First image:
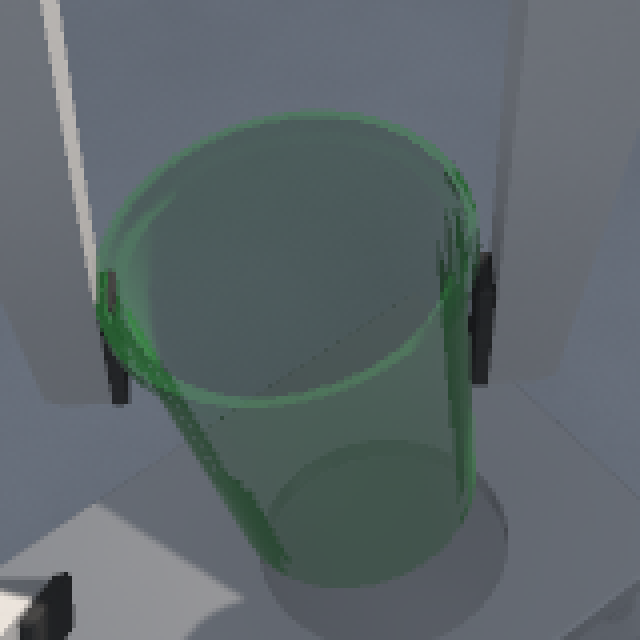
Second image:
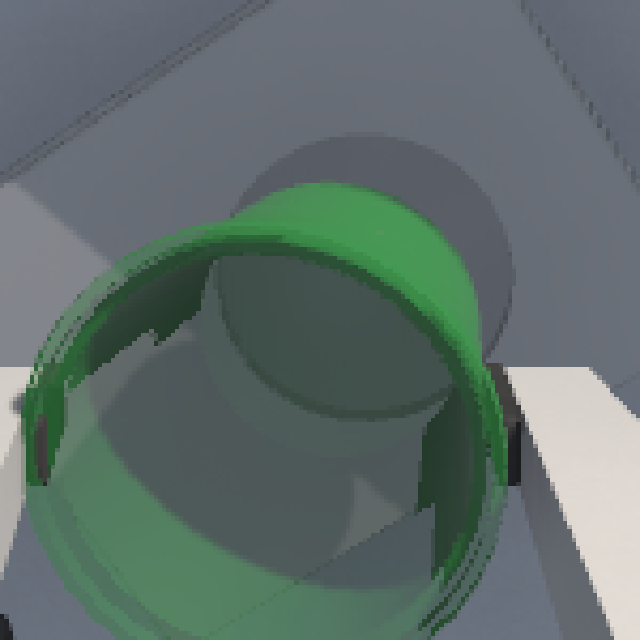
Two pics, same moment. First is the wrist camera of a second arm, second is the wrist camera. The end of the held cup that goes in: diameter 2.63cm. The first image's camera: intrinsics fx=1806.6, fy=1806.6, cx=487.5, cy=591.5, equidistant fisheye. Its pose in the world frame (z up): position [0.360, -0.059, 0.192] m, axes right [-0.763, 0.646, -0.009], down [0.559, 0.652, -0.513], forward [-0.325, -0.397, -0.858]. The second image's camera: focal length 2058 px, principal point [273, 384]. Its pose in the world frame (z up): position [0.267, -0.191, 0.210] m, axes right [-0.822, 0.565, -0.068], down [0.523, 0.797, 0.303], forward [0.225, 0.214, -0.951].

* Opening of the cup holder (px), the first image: [383, 540]
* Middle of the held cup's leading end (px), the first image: [354, 483]
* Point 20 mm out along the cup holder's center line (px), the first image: [372, 438]
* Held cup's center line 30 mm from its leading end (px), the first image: [300, 307]
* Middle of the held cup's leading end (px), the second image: [333, 325]
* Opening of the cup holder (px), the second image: [364, 280]
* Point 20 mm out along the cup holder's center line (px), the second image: [358, 339]
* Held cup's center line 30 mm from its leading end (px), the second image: [277, 431]
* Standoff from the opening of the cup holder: 13.0 mm
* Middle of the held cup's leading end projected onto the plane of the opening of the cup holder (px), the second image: [339, 287]
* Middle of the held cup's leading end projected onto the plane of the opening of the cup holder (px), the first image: [363, 548]
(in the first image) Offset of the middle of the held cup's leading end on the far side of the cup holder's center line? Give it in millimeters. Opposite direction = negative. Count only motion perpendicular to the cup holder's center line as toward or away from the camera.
-0.7
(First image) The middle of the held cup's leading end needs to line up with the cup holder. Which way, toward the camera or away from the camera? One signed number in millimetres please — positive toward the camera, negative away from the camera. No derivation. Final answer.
-0.7
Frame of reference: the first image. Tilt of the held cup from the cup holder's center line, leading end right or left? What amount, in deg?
Right, 6 degrees
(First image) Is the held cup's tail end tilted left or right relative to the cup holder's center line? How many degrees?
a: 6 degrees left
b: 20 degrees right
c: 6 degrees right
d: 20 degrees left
a
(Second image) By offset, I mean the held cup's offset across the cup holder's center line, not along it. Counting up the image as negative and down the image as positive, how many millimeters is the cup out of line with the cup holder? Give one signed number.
+0.8 mm
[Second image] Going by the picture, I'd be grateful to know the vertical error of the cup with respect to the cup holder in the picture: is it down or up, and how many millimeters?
Down, 0.8 mm
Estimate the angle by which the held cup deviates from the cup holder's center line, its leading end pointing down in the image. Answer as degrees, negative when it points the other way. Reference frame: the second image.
0
